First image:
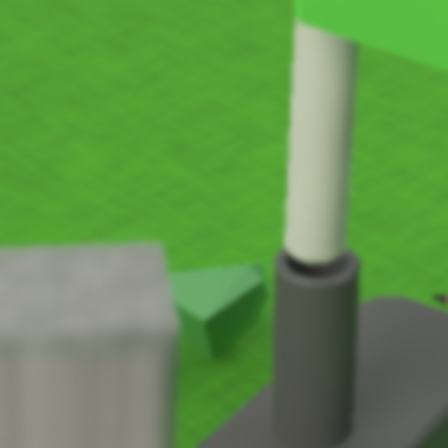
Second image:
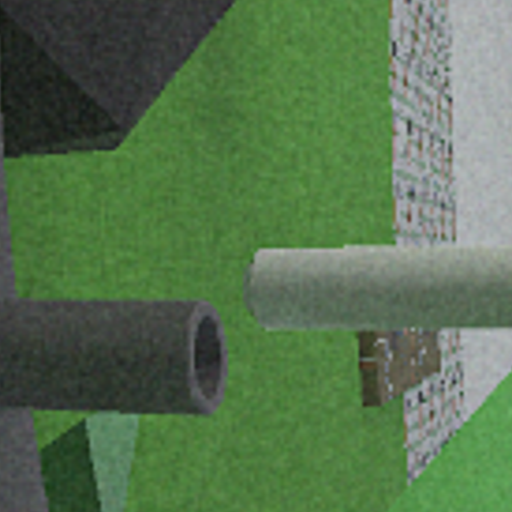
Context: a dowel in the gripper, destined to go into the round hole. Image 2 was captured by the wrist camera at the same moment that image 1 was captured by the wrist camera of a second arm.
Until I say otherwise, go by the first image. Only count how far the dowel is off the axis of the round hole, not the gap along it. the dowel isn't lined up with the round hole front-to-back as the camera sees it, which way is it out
forward, toward the camera
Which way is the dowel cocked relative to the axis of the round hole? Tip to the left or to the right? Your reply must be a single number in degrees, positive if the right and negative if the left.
-2
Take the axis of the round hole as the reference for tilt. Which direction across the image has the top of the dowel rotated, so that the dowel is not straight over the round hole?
Right
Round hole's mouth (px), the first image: (316, 260)
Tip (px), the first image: (314, 253)
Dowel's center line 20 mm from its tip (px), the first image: (322, 132)
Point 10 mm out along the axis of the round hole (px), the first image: (318, 204)
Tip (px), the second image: (251, 287)
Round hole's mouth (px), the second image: (209, 357)
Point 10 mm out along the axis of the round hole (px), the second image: (290, 358)
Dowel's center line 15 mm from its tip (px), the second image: (383, 288)
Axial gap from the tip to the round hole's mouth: 7.9 mm
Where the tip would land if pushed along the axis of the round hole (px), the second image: (185, 288)
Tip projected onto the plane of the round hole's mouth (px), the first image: (313, 298)
